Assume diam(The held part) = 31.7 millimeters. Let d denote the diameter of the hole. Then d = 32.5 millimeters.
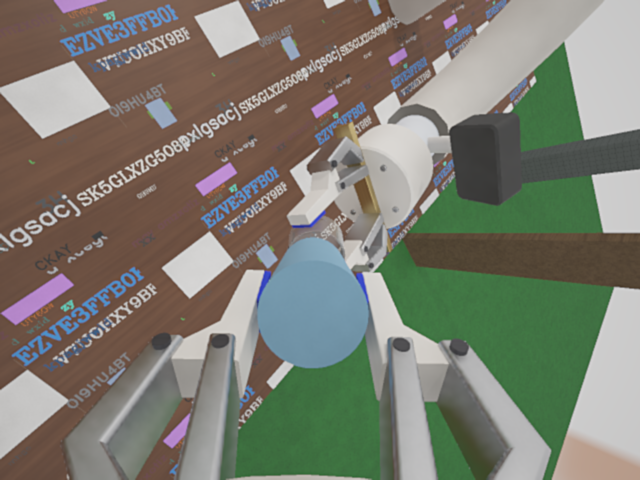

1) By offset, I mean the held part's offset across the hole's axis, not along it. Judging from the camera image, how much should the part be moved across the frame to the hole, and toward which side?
2 mm toward the right
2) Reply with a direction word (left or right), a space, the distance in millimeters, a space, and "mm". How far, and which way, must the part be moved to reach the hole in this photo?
right 2 mm
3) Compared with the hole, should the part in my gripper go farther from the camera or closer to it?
It should go farther from the camera.
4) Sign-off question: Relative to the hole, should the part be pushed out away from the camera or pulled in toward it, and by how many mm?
Out away from the camera, 9 mm
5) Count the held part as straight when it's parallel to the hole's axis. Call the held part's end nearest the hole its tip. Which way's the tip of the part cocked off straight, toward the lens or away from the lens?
Away
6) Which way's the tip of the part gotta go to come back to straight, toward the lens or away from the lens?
Toward
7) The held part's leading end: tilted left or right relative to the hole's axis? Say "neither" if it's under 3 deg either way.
neither
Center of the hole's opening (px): [315, 257]
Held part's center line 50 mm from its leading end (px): [313, 297]
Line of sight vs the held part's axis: 11 deg
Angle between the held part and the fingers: 22 deg
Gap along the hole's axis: 26 mm
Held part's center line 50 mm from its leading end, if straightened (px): [311, 345]
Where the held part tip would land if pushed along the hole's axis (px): [313, 243]
